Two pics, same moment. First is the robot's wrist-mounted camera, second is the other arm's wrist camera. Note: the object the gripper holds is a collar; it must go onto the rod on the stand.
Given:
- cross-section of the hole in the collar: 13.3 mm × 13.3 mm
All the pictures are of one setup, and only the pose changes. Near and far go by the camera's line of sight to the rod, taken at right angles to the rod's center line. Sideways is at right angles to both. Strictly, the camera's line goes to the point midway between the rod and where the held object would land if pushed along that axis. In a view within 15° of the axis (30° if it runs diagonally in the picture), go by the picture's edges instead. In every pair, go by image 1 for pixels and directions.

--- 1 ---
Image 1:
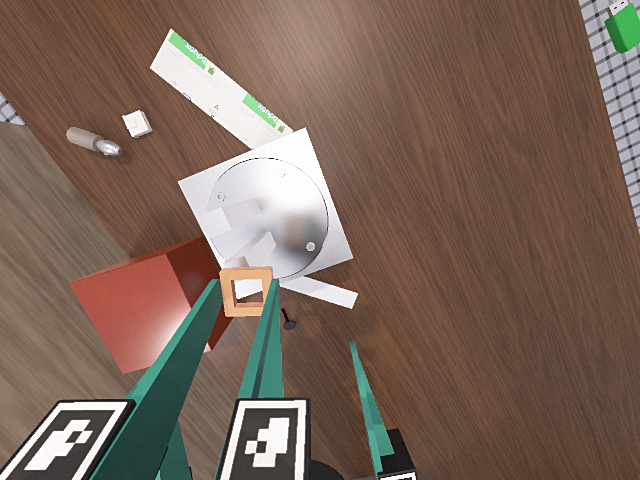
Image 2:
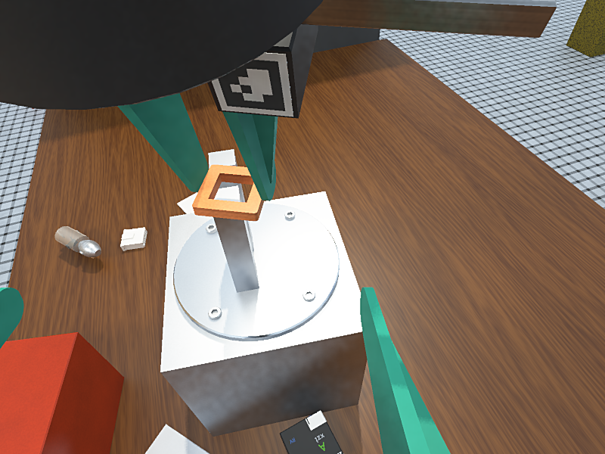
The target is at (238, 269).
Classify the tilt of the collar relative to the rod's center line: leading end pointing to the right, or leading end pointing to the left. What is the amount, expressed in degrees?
2° left
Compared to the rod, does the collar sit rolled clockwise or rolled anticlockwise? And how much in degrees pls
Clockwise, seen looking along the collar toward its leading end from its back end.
20° clockwise
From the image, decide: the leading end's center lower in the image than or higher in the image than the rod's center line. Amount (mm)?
6.5 mm lower
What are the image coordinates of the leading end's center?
(250, 289)
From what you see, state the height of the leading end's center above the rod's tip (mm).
7.6

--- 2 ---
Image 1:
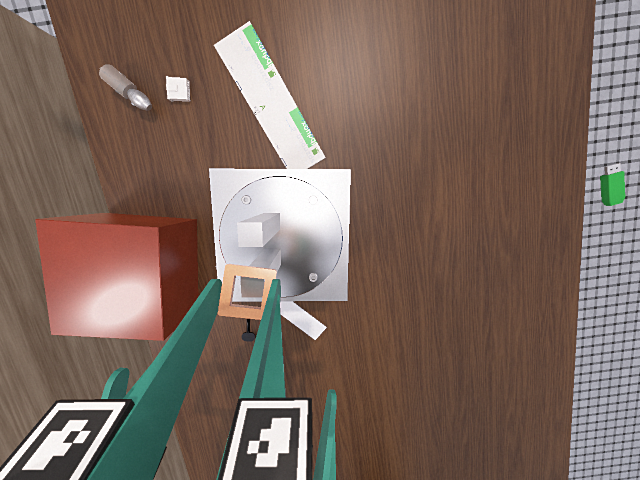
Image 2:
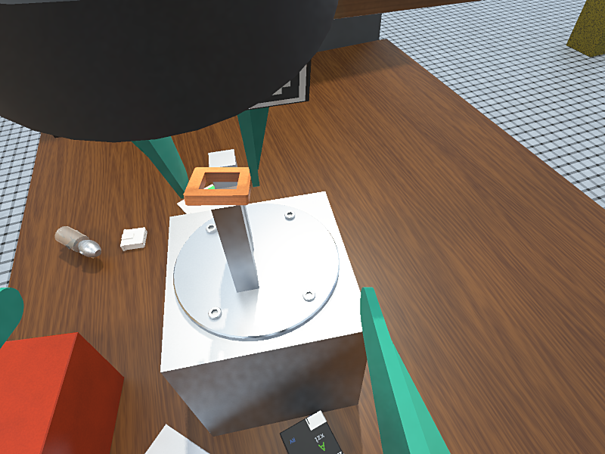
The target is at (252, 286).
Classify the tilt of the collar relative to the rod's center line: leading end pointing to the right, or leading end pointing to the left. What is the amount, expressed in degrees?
6° left
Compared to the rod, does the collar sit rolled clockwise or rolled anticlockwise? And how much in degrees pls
9° clockwise
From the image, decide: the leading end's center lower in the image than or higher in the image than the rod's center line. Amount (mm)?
0.5 mm lower
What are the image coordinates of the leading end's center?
(249, 290)
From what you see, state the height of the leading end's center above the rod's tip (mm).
4.1

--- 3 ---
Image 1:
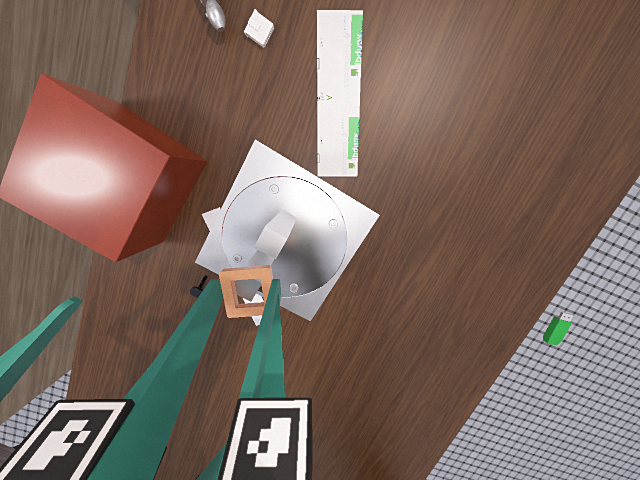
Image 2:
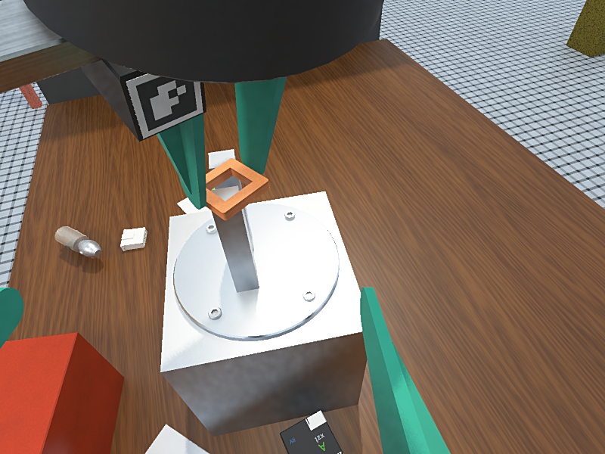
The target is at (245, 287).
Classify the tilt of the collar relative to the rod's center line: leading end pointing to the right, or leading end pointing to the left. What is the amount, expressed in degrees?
2° right
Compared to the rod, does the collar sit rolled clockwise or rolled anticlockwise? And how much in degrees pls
36° anticlockwise
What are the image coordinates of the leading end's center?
(250, 289)
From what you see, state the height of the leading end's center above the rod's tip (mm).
1.5

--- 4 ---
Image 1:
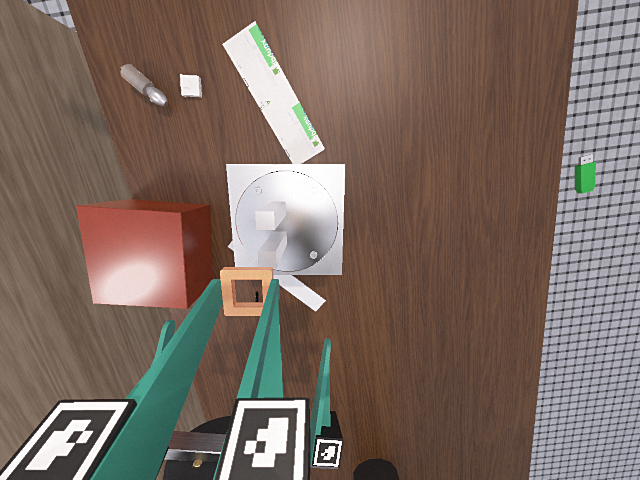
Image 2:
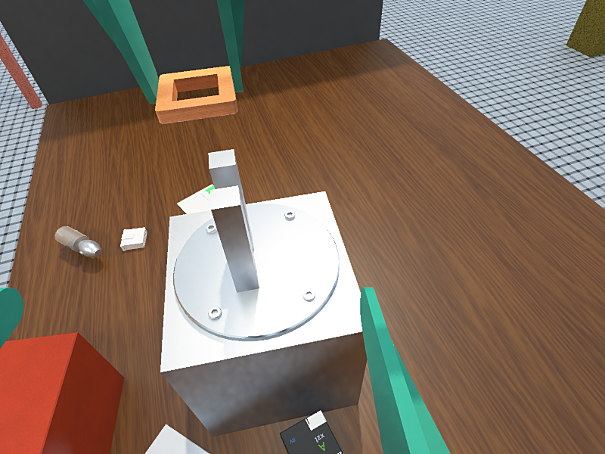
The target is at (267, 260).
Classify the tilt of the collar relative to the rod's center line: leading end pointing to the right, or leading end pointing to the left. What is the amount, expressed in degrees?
0°
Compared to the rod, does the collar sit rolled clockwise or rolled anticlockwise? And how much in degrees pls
0°
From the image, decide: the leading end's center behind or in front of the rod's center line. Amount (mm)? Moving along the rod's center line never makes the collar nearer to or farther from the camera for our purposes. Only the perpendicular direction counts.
0.0 mm
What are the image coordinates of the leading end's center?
(249, 289)
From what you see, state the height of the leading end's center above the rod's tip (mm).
40.3

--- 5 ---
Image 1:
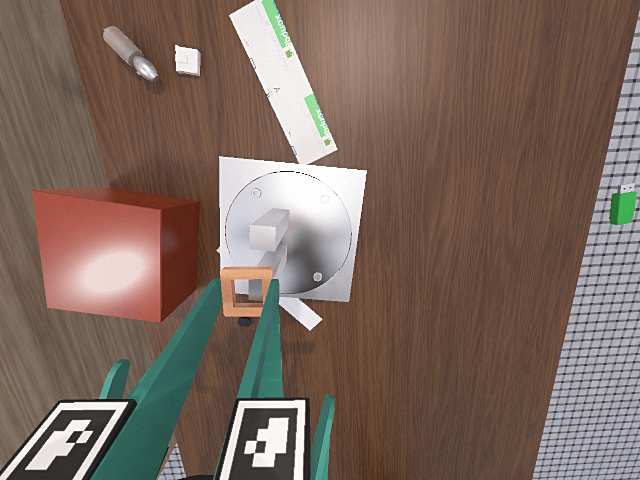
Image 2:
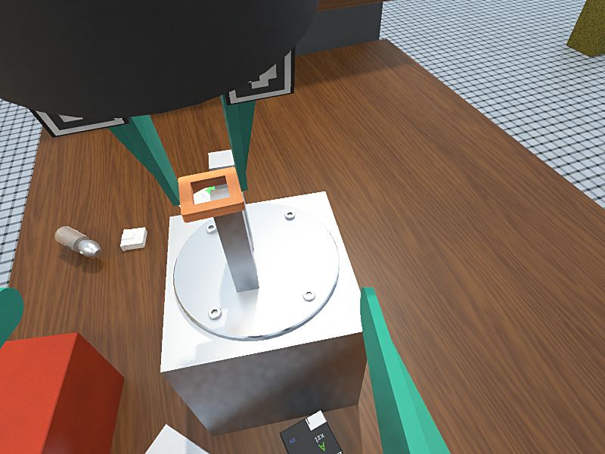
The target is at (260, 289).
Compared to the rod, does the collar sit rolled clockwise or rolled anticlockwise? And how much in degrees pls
5° anticlockwise
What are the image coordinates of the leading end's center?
(249, 289)
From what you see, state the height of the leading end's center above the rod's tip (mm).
0.7

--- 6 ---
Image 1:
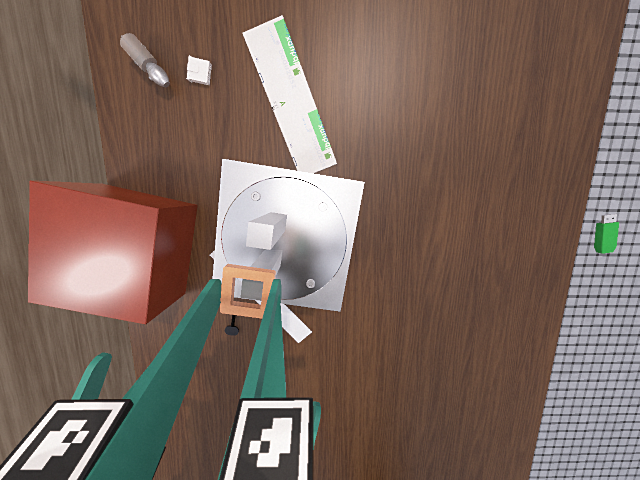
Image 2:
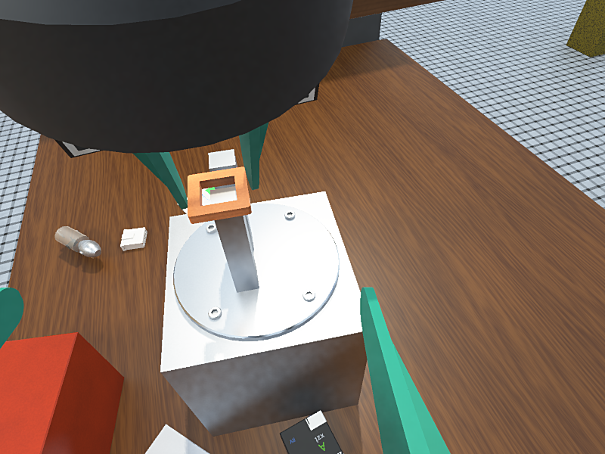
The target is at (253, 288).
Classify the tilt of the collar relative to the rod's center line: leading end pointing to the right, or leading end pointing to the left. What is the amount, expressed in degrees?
0°
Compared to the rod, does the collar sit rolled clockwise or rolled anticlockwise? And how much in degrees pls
0°
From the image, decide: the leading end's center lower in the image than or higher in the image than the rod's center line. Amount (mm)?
0.5 mm lower
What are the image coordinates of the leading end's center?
(249, 289)
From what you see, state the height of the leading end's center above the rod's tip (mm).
0.6
